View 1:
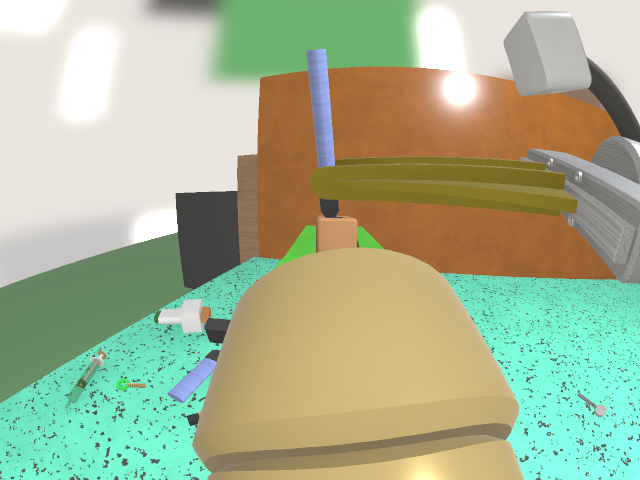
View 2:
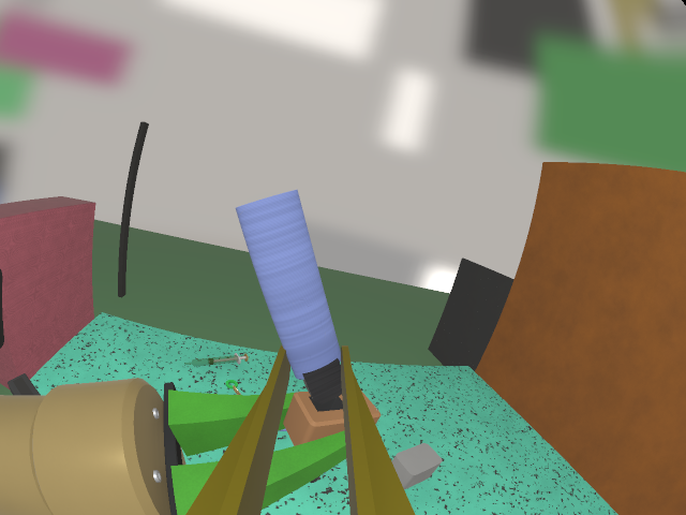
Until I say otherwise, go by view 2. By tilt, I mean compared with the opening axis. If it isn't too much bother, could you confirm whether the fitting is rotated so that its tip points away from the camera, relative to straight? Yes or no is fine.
Yes
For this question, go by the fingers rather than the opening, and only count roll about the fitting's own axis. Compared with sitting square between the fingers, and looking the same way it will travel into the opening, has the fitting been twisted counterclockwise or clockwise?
counterclockwise
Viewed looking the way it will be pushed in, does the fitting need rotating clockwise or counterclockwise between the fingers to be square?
clockwise
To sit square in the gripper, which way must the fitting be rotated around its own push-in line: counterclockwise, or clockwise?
It must be rotated clockwise, by 24 degrees.
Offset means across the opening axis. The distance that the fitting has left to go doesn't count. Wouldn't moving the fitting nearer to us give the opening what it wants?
Yes
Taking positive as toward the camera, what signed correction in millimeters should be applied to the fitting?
+1 mm
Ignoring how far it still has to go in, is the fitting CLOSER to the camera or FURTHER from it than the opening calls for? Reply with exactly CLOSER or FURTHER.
FURTHER
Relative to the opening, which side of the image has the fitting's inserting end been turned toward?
Right
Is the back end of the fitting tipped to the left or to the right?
left
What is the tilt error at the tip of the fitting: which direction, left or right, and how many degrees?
Right, 28°
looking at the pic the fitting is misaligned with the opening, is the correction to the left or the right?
to the right
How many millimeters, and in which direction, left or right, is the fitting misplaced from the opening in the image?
1 mm, left
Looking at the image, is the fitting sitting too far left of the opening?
Yes
